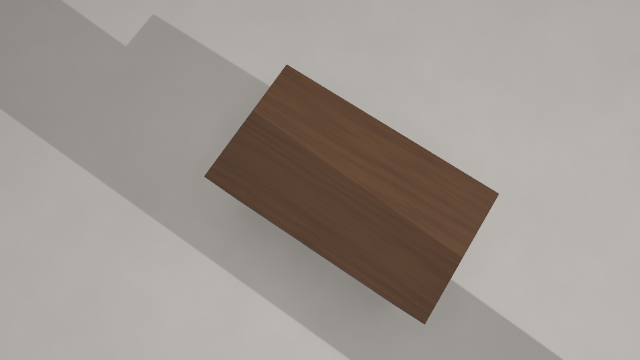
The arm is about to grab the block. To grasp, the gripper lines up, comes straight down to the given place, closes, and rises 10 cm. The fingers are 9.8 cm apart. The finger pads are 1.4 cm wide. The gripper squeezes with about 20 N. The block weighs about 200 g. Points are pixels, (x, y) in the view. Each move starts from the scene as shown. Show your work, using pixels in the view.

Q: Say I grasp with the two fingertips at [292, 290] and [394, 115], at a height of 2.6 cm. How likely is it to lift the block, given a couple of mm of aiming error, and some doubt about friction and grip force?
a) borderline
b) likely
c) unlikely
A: Way in: clear.
The fingers overlap it by 3.4 cm from their tips.
Width at the pads: 5.7 cm
Once gripped, the pads press on it head-on.
Weight: about 200 g
Center of mass: [345, 197], 0.1 cm horizontally from the middle of where it's gripped
The pads can hold that.
Answer: b

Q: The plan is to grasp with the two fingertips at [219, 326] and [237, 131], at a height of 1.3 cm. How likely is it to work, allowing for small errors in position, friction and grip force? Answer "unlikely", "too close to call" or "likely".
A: Way in: clear.
The fingers overlap it by 4.6 cm from their tips.
They meet a corner or a slope.
That's too steep for friction to hold.
Answer: unlikely
